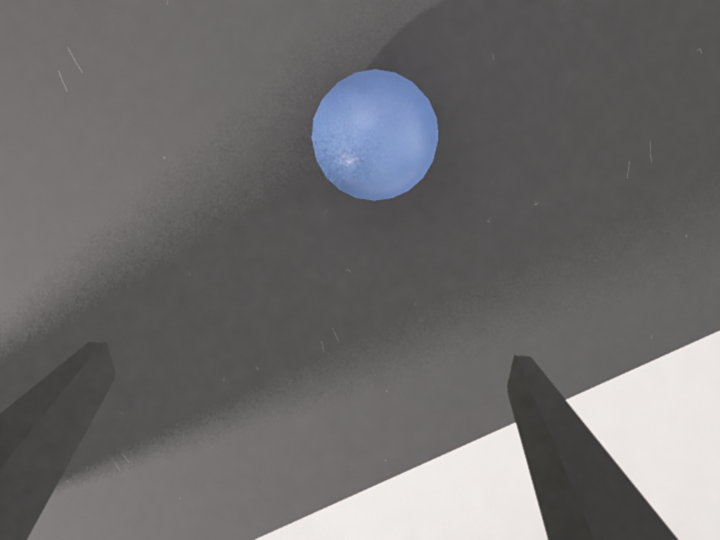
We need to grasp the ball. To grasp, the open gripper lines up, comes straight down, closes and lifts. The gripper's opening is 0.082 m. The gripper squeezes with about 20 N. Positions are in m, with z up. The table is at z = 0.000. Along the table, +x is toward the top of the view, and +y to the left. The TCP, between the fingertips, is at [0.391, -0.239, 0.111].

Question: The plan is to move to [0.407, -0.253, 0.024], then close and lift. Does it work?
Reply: Yes
